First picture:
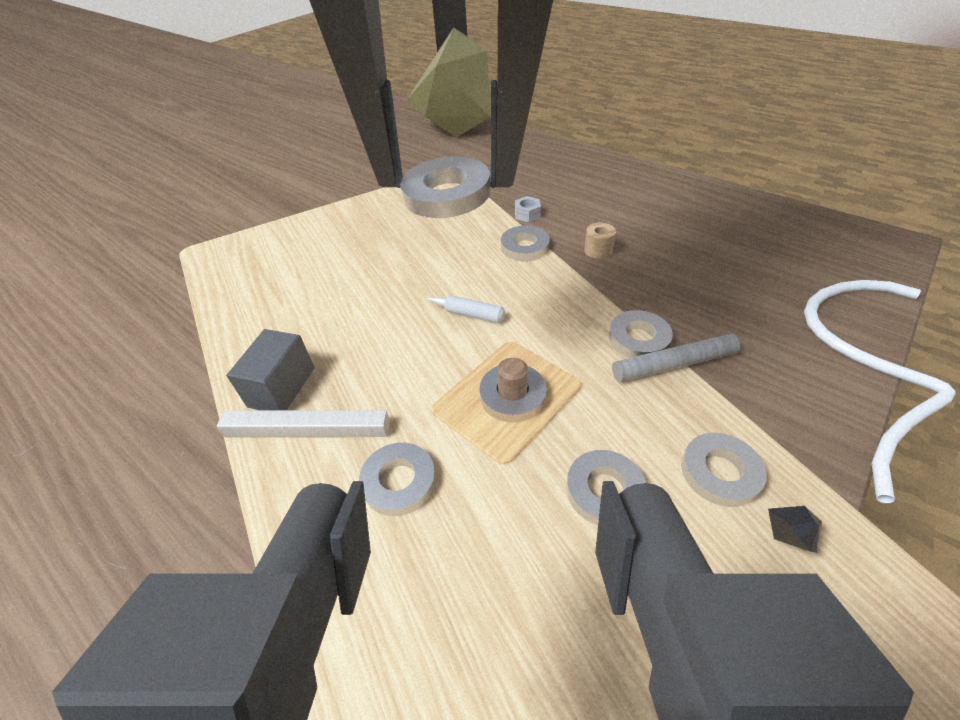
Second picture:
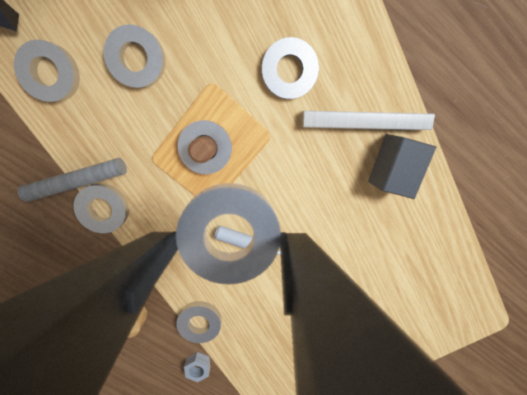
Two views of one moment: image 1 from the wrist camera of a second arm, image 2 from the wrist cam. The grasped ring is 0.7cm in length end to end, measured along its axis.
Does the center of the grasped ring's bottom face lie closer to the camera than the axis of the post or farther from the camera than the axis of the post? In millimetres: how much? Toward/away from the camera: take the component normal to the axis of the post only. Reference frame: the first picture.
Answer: Farther, 19 mm
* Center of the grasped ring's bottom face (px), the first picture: (447, 194)
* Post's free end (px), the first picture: (512, 365)
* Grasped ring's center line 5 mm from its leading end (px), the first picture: (445, 182)
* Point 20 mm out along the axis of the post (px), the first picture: (512, 337)
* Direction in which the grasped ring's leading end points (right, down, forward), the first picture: [0.10, 0.66, 0.75]
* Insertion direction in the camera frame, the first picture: [0.04, 0.67, 0.74]
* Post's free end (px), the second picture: (199, 151)
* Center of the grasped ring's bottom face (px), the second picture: (230, 230)
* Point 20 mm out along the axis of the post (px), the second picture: (192, 155)
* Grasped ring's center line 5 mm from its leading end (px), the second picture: (229, 235)
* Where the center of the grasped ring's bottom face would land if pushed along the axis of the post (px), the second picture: (242, 180)
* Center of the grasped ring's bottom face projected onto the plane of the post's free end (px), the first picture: (462, 341)
